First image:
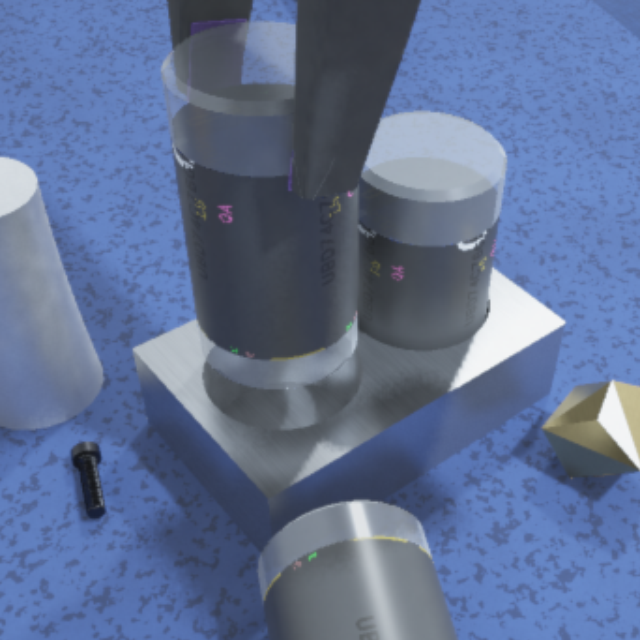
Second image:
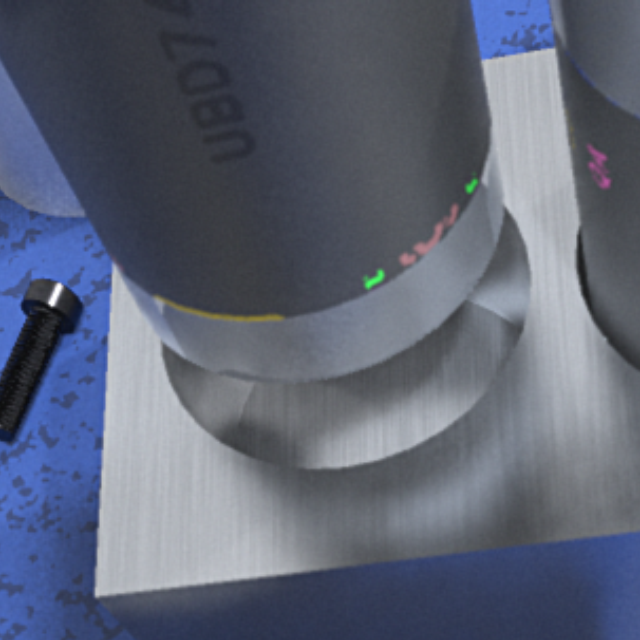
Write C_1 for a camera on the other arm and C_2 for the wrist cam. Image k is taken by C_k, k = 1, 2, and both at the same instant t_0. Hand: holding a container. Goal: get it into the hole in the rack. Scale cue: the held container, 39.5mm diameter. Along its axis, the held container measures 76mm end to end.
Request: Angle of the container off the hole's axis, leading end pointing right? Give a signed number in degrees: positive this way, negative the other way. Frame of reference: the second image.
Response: -1

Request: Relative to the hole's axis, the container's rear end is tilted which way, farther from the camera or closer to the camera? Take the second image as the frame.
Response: Farther

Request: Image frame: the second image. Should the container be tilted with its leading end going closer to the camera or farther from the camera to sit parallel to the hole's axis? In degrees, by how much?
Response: Farther, 2°

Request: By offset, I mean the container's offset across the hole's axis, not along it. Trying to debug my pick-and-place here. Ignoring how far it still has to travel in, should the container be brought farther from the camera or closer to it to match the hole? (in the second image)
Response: Closer

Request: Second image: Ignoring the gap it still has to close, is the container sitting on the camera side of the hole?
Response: No
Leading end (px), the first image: (279, 341)
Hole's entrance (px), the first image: (283, 370)
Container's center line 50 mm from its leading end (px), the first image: (268, 170)
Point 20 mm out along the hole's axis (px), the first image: (279, 313)
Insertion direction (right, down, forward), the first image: [-0.07, 0.70, 0.71]
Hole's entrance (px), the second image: (341, 301)
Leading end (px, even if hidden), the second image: (316, 234)
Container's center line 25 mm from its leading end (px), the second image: (244, 33)
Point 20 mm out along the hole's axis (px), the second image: (290, 170)
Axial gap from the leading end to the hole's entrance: 10.0 mm
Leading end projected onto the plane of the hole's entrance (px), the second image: (341, 296)
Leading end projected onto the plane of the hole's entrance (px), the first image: (281, 368)
